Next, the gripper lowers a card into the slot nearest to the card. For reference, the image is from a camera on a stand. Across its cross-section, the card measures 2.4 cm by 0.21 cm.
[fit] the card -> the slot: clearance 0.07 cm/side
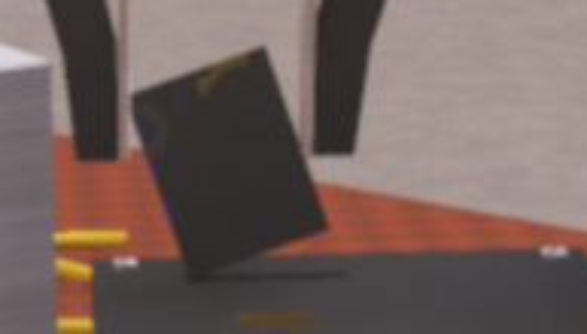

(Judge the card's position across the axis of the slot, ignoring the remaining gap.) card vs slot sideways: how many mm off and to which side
1 mm, left
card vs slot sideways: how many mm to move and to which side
1 mm, right
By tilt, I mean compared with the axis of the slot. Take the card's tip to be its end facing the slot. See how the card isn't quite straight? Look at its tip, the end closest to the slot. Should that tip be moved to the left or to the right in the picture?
Left
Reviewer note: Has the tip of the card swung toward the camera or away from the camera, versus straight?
The tip has swung 6° toward the camera.
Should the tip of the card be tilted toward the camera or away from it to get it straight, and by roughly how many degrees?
Away from the camera, 6°
